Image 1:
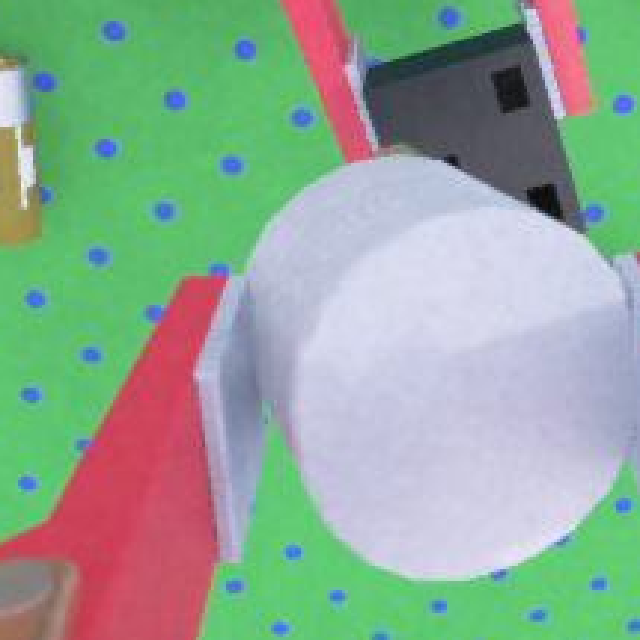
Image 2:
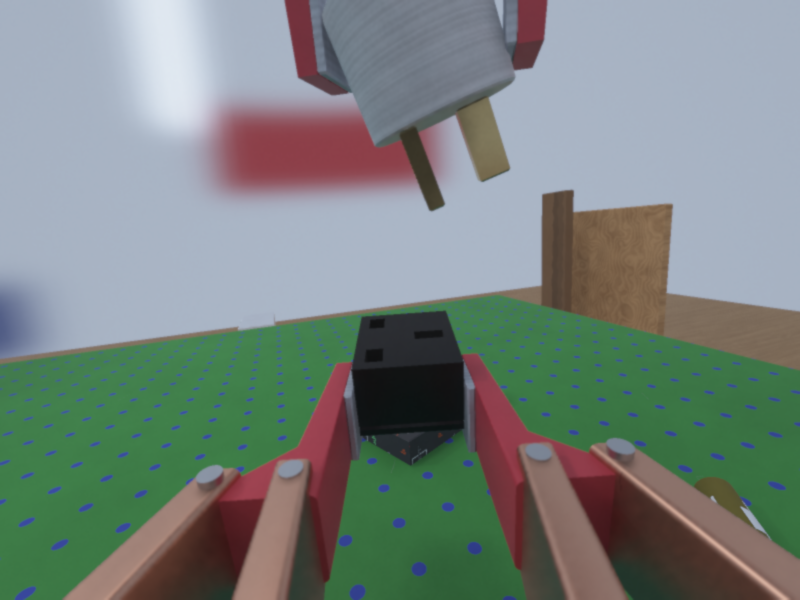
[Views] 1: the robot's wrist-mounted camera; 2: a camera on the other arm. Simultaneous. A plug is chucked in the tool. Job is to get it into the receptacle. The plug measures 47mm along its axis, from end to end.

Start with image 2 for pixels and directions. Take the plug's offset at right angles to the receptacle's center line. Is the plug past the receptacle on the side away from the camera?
No
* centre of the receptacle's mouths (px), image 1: [476, 163]
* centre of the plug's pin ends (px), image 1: [349, 264]
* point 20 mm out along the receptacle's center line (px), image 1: [482, 197]
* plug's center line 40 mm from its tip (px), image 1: [451, 371]
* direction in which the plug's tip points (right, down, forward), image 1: [-0.30, -0.13, 0.94]
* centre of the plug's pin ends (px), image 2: [467, 188]
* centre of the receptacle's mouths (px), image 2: [405, 335]
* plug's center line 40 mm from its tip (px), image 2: [408, 21]
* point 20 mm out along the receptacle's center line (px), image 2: [401, 276]
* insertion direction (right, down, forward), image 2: [0.07, 0.93, 0.36]
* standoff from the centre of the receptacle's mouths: 44 mm
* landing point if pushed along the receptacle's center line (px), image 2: [467, 337]
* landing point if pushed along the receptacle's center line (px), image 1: [365, 173]
